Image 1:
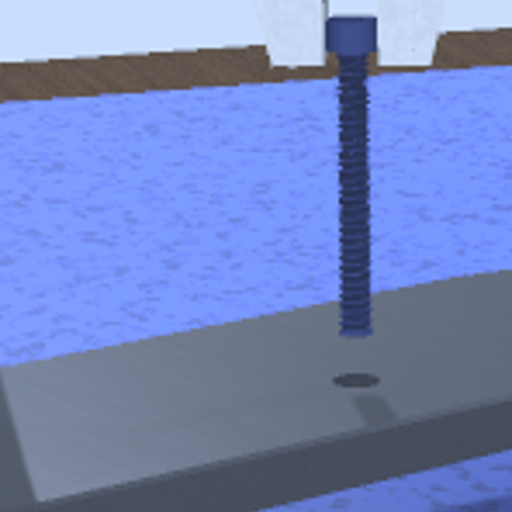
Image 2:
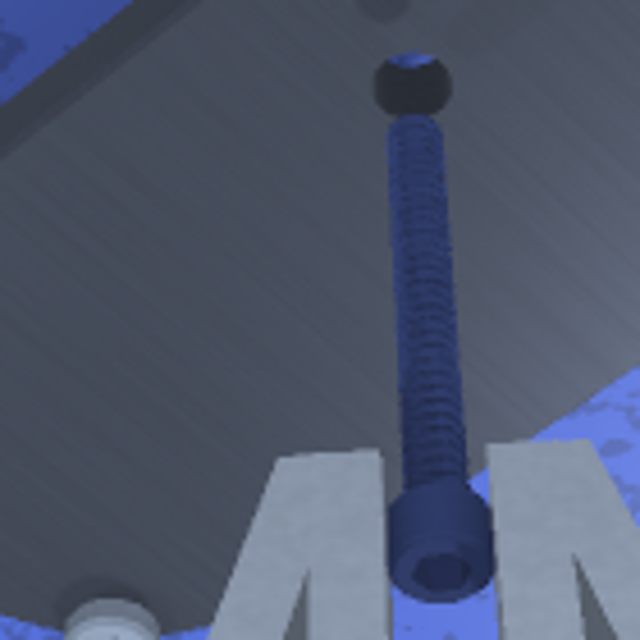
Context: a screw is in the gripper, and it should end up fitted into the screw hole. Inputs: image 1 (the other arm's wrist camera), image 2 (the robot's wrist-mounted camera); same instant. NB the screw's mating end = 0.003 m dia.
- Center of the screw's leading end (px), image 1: (356, 334)
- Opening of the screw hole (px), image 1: (356, 380)
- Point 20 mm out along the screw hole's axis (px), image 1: (355, 157)
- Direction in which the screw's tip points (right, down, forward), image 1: [0.00, 0.99, 0.16]
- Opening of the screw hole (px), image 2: (412, 86)
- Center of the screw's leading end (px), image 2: (414, 134)
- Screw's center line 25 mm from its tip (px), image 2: (438, 523)
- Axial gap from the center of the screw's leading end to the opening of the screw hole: 4.2 mm
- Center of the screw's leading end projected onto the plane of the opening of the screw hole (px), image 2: (412, 86)
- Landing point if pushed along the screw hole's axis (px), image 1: (356, 380)
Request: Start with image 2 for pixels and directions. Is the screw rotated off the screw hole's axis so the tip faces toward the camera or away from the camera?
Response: Toward
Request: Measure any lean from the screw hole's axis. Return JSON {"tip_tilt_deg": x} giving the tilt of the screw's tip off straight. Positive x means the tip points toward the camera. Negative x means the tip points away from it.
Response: {"tip_tilt_deg": 5}
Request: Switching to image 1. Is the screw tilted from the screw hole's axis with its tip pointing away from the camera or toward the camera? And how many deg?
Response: Toward, 5°
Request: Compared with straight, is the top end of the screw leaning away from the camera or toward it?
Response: Away
